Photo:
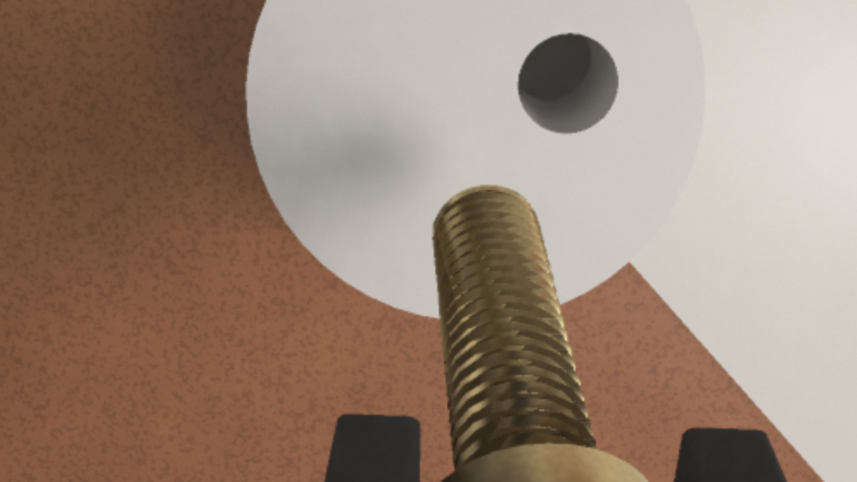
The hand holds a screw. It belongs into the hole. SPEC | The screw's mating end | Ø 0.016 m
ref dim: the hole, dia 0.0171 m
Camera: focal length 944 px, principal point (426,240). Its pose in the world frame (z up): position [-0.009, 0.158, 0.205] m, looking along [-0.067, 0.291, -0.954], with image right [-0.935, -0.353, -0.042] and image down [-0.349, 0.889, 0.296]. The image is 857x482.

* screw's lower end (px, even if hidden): (485,227)
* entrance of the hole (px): (567,84)
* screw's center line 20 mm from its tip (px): (499,312)
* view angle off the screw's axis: 34°
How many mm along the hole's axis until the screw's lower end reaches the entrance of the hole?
Unclear when looking along the axis: roughly 17 to 34 mm. A look from the side would help.
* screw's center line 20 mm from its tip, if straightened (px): (488,272)
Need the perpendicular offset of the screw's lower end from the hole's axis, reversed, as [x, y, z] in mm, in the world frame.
[-7.2, -21.3, 0.0]
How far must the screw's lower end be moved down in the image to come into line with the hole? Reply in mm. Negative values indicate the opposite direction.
-17.4
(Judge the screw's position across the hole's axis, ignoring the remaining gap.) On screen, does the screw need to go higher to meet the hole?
Yes
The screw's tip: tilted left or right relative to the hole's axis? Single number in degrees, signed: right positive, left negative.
-5
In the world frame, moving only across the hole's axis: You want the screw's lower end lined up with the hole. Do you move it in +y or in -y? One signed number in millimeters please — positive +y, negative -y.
-21.3
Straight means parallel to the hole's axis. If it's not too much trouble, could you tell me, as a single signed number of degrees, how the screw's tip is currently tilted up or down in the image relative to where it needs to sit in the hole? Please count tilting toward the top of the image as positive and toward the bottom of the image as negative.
+17°
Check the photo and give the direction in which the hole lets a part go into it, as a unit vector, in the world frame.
[0.00, 0.00, -1.00]
